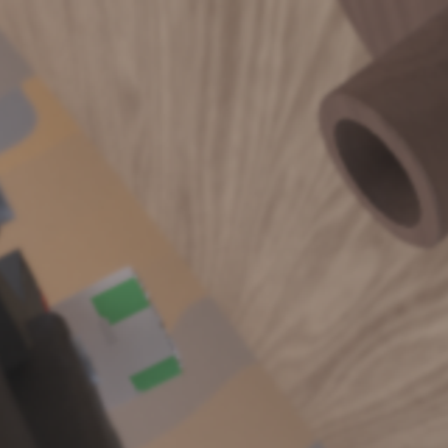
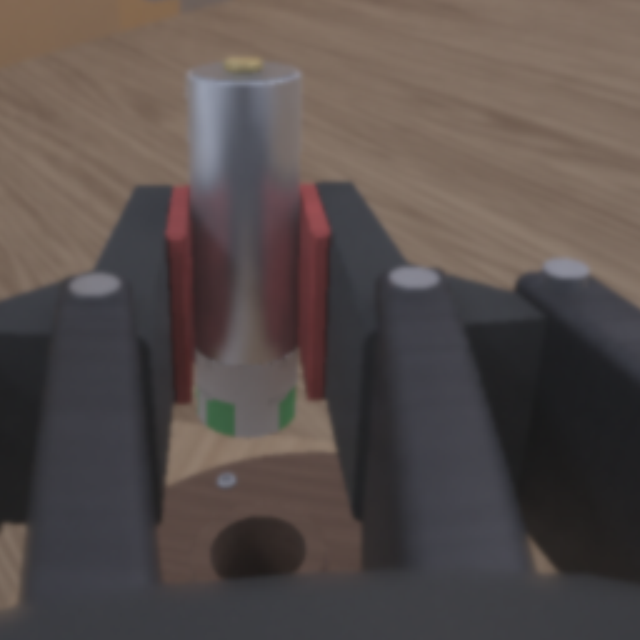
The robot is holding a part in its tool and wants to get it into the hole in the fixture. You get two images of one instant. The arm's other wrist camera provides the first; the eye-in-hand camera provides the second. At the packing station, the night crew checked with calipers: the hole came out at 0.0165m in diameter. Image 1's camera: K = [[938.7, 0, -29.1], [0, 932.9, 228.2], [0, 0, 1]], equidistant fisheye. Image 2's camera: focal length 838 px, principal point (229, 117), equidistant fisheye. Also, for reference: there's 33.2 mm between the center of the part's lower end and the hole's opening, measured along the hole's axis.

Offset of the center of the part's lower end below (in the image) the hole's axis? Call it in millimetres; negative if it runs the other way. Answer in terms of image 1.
-2
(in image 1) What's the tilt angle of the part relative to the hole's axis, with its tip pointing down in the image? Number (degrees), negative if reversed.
8.9
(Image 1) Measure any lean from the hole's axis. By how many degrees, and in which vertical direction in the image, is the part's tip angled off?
8.9° down
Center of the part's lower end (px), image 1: (158, 318)
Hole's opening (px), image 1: (376, 173)
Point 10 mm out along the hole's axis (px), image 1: (317, 219)
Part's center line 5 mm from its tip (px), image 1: (120, 337)
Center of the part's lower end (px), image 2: (246, 411)
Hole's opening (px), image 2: (257, 551)
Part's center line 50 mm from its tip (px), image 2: (243, 70)
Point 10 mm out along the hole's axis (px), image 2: (251, 514)
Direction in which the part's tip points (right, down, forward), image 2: [0.02, 0.97, 0.25]
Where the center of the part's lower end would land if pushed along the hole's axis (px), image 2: (268, 549)
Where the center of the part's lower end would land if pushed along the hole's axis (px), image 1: (370, 162)
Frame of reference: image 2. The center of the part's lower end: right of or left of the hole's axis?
Right
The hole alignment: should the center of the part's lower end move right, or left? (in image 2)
Left
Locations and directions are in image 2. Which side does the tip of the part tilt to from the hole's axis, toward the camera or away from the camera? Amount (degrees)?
Toward, 7.5 degrees
